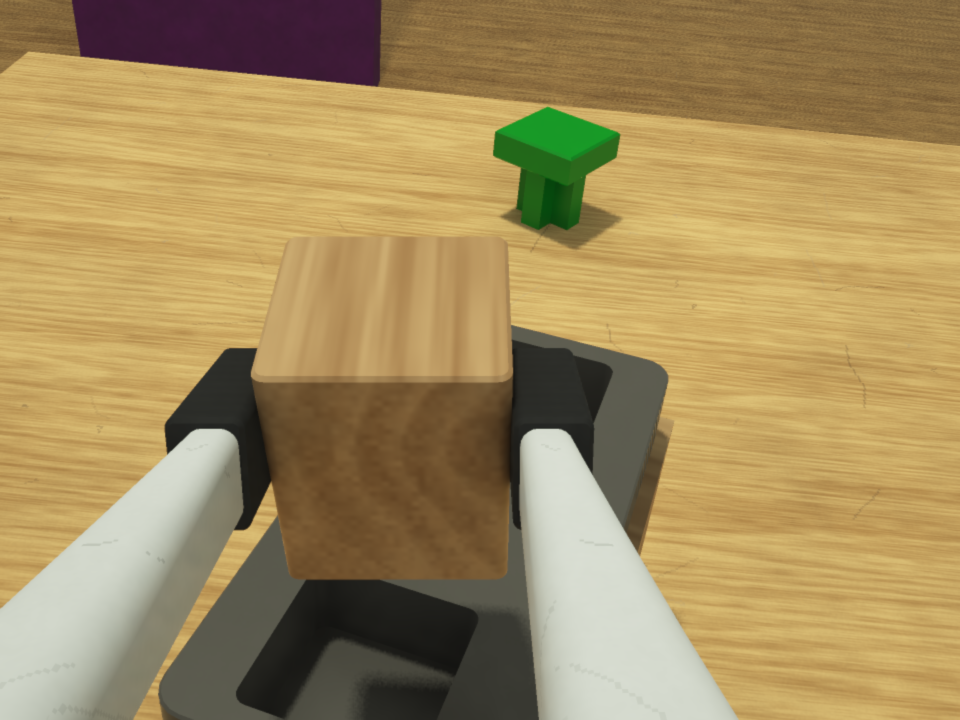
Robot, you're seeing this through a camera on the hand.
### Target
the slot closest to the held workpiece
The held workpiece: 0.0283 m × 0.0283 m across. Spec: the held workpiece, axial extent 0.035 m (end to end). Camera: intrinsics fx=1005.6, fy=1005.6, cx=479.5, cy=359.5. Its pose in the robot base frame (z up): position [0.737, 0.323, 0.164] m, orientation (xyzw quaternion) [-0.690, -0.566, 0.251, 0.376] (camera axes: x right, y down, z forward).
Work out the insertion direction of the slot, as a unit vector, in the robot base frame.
[0.00, 0.00, -1.00]
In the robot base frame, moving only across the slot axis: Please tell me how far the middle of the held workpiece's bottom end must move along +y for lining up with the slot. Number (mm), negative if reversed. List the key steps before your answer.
Move right ≈ -5.3 mm, along [0.18, 0.98, 0.00]
Move to the far side ≈ -1.5 mm, along [-0.98, 0.18, 0.00]
y: -5.3 × 0.98 + -1.5 × 0.18 = -5.5 mm
=> -5.5
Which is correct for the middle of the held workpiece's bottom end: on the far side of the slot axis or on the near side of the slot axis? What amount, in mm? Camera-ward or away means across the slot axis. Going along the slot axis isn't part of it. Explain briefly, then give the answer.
Bottom at [403, 499], slot at [362, 653]
Gap along the axis ≈ 32.3 mm
Pushed straight in, it lands at [396, 646]
Its miss has a component of 7.7 px to the far side
Scale that way ≈ 5.25 px/mm
Offset = 7.7 / 5.25 = 1.5 mm
=> far side, 1.5 mm
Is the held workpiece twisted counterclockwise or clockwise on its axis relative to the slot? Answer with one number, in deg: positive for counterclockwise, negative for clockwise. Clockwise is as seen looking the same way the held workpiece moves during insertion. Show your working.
Across its bottom, its midline runs from [305, 499] to [502, 499]
Matched to the slot, that would run from [314, 476] to [497, 523]
So it's rolled about 19° counterclockwise
=> +19
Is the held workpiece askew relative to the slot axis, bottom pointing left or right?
right
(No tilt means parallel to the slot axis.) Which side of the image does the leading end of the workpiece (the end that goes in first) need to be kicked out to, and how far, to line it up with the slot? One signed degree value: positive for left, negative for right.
5°
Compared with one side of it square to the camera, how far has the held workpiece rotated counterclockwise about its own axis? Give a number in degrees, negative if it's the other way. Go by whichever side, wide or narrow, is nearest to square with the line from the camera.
-6
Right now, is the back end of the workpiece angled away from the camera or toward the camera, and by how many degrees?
Toward the camera, 3 degrees
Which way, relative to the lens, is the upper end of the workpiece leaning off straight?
Toward the lens
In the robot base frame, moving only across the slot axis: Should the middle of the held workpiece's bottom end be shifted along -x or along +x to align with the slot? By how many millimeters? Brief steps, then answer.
Move right ≈ -5.3 mm, along [0.18, 0.98, 0.00]
Move to the far side ≈ -1.5 mm, along [-0.98, 0.18, 0.00]
x: -5.3 × 0.18 + -1.5 × -0.98 = 0.5 mm
=> +x, 0.5 mm
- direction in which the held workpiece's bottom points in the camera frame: [0.00, 0.77, 0.64]
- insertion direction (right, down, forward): [-0.08, 0.80, 0.59]
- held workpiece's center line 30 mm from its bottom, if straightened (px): [412, 322]
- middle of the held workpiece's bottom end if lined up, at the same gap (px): [365, 506]
